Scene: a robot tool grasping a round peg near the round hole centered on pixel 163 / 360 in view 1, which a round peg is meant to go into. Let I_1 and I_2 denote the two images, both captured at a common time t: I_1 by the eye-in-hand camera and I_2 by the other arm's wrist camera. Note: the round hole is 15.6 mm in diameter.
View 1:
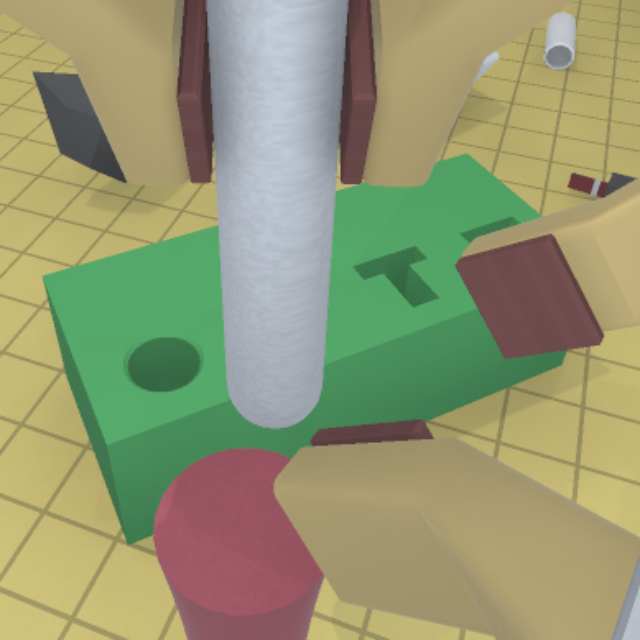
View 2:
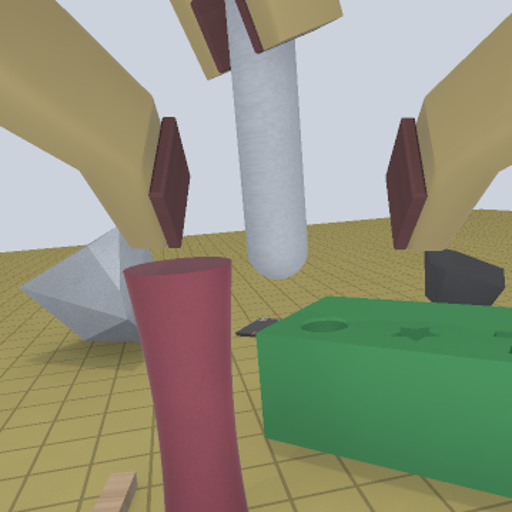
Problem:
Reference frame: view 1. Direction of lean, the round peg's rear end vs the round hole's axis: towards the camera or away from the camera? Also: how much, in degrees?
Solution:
0 degrees
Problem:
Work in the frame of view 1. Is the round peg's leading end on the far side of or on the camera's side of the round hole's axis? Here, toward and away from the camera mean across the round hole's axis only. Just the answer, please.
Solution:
camera's side
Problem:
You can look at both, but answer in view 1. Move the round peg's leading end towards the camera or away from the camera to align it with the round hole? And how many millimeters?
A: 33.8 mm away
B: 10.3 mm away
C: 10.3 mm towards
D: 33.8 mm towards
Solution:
A
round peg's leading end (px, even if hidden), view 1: (274, 409)
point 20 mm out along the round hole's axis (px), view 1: (155, 293)
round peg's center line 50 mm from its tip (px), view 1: (276, 156)
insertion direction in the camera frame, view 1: [0.00, 0.76, 0.65]
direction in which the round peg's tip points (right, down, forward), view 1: [0.00, 0.76, 0.65]
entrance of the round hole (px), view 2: (324, 324)
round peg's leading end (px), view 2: (279, 278)
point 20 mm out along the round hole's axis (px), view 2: (321, 266)
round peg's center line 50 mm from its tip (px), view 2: (263, 67)
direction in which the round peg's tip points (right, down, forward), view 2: [0.07, 0.98, 0.20]
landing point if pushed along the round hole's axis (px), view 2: (286, 367)
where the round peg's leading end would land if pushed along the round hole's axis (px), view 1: (273, 490)
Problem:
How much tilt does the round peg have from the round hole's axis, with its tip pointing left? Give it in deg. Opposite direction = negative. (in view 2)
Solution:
0
